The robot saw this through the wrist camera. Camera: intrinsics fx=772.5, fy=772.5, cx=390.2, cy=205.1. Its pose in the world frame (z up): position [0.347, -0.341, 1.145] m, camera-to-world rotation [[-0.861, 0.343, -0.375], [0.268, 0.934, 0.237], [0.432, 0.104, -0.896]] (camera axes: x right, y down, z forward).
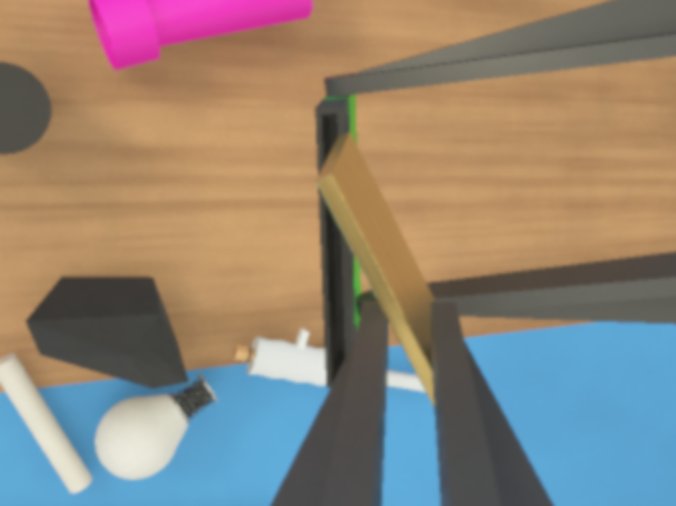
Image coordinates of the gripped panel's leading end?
(408, 261)
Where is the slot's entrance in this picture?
(334, 254)
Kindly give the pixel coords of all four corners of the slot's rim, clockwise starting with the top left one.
(321, 113), (337, 113), (346, 382), (331, 382)
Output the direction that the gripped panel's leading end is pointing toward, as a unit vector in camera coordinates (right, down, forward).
[0.02, -0.25, 0.97]
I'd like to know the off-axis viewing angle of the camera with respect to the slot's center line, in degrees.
18.9
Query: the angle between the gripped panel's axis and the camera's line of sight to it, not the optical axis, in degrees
18.7
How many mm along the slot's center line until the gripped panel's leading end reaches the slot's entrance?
4.6 mm
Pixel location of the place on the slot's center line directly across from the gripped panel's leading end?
(332, 260)
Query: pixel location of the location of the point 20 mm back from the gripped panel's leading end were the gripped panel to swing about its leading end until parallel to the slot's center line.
(409, 296)
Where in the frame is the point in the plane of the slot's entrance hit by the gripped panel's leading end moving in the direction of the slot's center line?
(408, 255)
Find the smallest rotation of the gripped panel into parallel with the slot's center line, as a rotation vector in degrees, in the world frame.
[0, 0, 0]
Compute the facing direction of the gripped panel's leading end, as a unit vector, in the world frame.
[-0.47, 0.00, -0.89]
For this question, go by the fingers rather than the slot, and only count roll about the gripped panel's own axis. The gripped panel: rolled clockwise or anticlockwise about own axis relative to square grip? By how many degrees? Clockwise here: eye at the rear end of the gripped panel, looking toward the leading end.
25.1° anticlockwise
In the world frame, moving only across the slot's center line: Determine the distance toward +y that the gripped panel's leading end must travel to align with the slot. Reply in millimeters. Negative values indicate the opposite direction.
-4.5
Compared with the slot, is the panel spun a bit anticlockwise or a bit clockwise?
anticlockwise
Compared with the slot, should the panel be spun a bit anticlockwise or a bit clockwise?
clockwise
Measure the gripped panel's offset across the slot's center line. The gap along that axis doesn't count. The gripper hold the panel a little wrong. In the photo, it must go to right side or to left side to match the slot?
Left side
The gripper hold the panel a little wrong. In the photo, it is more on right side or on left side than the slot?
Right side
